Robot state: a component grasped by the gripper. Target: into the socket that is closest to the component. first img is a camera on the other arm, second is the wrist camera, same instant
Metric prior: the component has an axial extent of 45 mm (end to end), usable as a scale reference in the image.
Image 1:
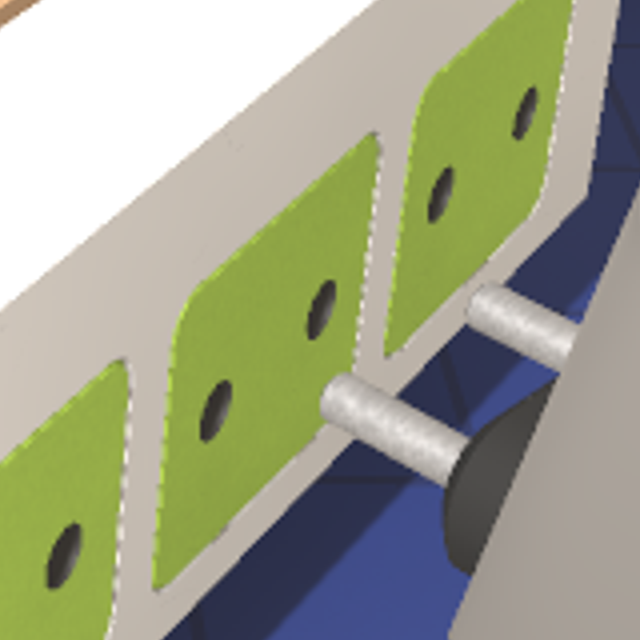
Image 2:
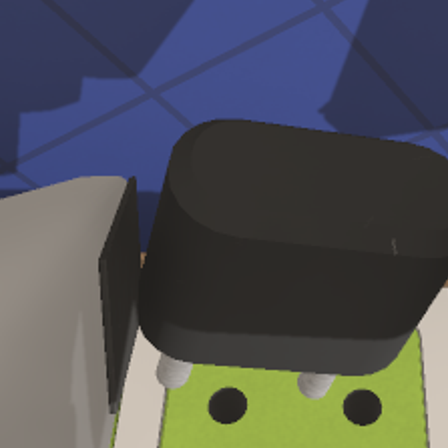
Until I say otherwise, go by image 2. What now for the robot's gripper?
Tilt the component's back end 14° to the left, pivoting on its tip. Twist it 3° clockwise, as seen from its back end. Move the component 7.0 mm to the right and 0.5 mm further from the camera. Then slide it straight in.
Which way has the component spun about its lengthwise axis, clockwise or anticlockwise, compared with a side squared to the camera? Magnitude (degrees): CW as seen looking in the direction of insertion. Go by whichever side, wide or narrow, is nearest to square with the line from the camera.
22° anticlockwise
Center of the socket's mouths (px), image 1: (270, 359)
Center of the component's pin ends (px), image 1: (407, 347)
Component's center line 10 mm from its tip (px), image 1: (500, 397)
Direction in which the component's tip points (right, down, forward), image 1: [-0.69, -0.41, 0.59]
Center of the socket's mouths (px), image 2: (295, 406)
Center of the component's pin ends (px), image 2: (243, 380)
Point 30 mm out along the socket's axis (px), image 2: (295, 287)
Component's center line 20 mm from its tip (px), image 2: (277, 302)
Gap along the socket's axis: 9.4 mm
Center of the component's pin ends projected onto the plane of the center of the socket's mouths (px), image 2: (245, 413)
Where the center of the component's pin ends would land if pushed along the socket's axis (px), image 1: (308, 312)
